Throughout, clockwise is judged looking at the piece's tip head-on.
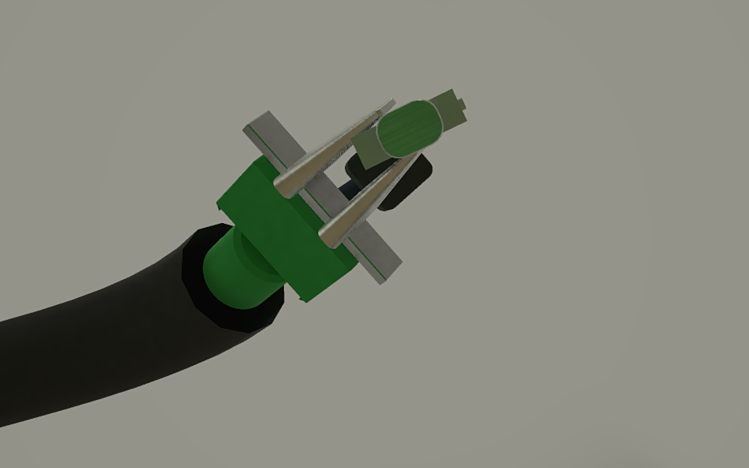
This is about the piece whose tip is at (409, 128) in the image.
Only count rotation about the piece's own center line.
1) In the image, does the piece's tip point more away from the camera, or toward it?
toward
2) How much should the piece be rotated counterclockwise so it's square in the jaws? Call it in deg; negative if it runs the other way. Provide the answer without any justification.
+16
